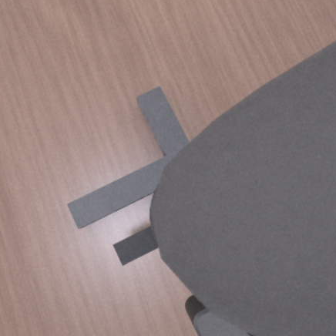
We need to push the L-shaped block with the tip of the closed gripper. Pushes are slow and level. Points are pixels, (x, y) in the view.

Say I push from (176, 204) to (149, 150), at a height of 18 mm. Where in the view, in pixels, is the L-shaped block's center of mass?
(144, 164)

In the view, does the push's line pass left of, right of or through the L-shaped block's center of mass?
Right of it

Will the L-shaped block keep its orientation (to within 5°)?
No
